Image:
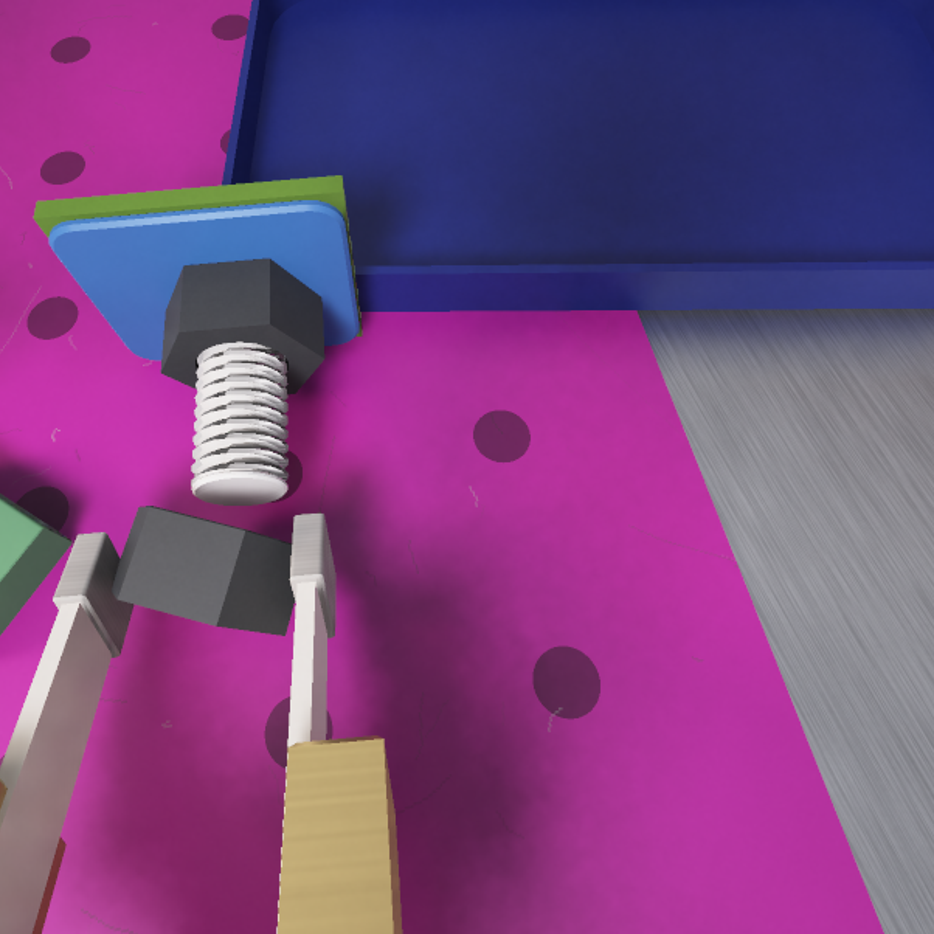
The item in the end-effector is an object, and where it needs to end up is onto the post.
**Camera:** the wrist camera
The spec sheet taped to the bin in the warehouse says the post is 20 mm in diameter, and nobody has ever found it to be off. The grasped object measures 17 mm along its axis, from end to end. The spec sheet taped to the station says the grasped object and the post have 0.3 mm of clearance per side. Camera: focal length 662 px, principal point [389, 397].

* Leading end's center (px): [222, 527]
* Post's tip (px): [240, 492]
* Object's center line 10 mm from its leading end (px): [207, 576]
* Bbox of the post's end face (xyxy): [194, 477, 285, 506]
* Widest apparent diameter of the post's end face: 90 px
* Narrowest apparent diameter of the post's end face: 28 px
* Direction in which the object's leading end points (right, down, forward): [0.24, -0.93, 0.28]
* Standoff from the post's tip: 6.2 mm
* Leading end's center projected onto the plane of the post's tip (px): [223, 498]

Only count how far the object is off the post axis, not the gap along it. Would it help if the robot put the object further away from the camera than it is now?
No

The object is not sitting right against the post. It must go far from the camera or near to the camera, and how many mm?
Near to the camera, by 3.5 mm.

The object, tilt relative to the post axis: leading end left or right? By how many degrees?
16.0° right

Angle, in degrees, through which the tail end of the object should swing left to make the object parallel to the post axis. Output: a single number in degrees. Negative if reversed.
-16.0

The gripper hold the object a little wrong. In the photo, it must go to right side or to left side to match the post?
Right side

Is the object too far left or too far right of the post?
left

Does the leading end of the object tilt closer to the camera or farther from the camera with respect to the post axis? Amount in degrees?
13.1° closer

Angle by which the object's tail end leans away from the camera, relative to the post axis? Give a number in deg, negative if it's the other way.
13.1
